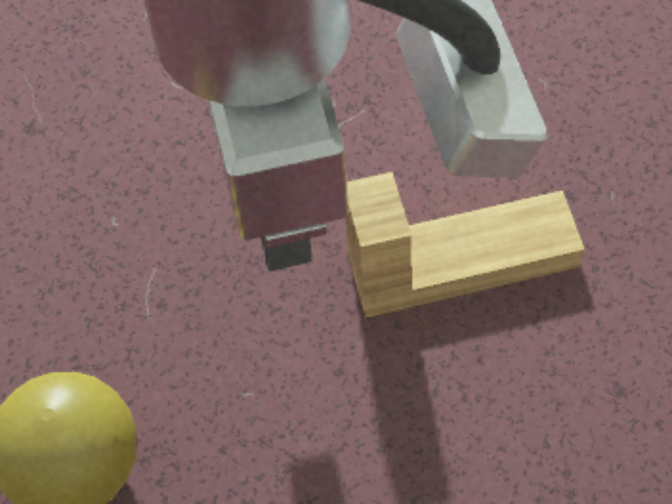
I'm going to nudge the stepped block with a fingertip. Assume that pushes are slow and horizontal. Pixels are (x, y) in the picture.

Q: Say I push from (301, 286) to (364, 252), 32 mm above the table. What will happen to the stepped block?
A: It slides along with almost no turn.
